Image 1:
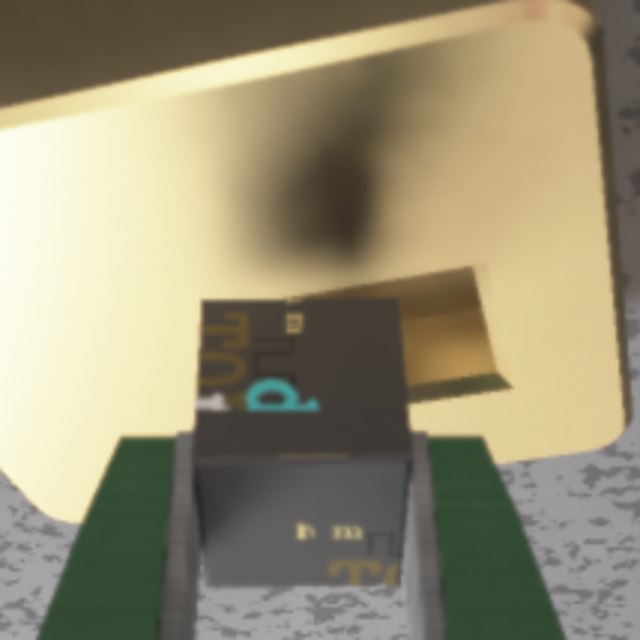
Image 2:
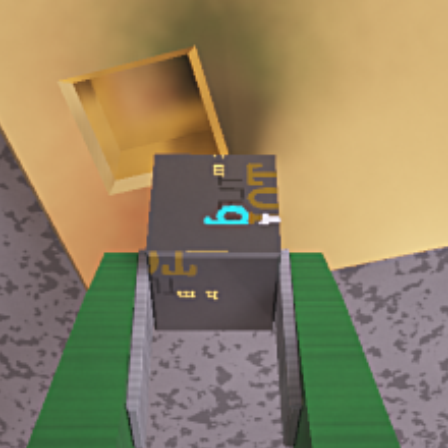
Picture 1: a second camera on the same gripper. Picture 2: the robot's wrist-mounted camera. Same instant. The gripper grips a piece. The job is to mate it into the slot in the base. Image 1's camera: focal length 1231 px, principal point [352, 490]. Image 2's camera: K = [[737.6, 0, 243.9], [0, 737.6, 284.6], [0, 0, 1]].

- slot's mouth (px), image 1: [399, 346]
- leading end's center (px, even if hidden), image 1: [300, 365]
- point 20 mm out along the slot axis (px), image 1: [406, 472]
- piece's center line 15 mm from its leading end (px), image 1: [302, 456]
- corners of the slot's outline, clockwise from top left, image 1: [290, 307], [473, 275], [498, 383], [336, 408]
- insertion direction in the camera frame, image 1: [-0.02, -0.86, 0.51]
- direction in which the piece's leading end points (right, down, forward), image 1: [-0.04, -0.77, 0.64]
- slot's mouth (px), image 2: [148, 126]
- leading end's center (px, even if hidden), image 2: [215, 195]
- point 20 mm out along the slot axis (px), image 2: [142, 182]
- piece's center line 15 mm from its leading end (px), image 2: [214, 251]
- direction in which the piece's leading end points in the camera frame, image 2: [-0.02, -0.78, 0.62]
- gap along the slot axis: 10.4 mm
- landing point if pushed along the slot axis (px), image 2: [214, 167]
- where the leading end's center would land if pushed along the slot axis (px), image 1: [300, 300]
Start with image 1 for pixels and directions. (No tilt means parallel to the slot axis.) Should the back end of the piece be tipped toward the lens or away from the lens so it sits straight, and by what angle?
Away from the lens, 9°
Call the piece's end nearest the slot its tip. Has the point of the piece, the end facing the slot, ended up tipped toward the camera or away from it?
Away from it
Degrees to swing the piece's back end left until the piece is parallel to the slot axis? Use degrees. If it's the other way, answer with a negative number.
1
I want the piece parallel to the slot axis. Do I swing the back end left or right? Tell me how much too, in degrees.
1 degree left
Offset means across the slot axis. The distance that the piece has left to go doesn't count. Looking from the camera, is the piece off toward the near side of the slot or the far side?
Near side
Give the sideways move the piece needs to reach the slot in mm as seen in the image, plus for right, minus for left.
+12.9 mm
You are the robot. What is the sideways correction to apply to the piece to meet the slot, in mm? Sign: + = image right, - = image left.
+12.9 mm
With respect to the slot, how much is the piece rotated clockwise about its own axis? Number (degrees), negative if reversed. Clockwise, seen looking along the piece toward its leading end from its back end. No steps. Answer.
15
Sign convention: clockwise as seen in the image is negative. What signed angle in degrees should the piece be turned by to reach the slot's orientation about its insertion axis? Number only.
15
